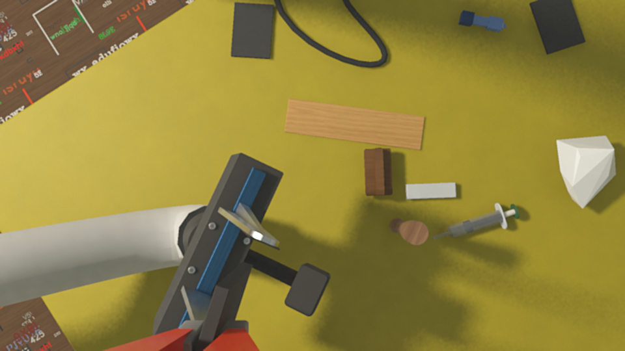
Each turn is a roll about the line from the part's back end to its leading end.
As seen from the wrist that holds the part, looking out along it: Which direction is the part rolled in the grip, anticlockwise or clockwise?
clockwise

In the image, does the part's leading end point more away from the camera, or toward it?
away
